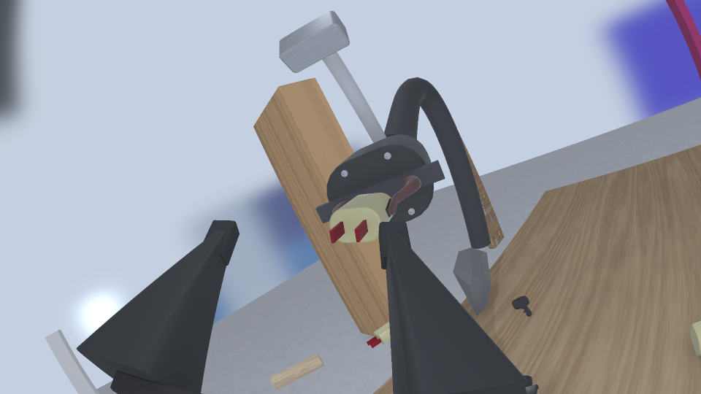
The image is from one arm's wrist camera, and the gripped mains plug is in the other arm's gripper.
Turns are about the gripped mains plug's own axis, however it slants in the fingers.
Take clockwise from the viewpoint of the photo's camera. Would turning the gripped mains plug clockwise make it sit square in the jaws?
No

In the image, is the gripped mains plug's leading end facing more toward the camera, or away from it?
Toward
